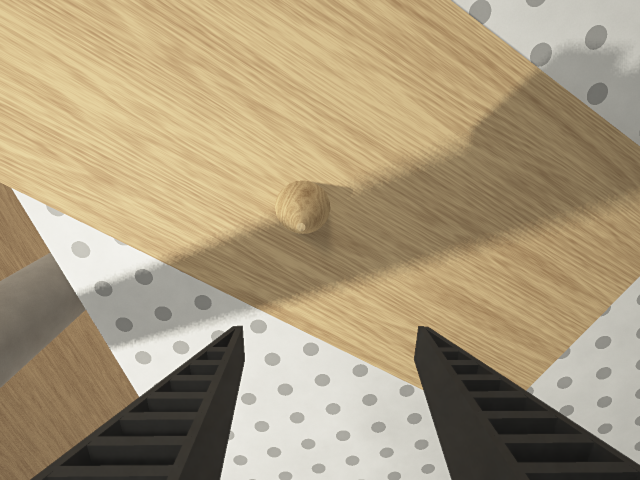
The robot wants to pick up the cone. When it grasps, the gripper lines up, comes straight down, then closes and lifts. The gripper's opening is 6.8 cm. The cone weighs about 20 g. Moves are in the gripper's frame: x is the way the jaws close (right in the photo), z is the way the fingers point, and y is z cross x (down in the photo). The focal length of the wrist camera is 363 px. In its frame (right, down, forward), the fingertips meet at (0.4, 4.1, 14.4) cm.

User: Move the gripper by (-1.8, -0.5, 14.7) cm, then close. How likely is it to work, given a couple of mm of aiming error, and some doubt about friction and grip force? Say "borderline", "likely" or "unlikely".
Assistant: likely
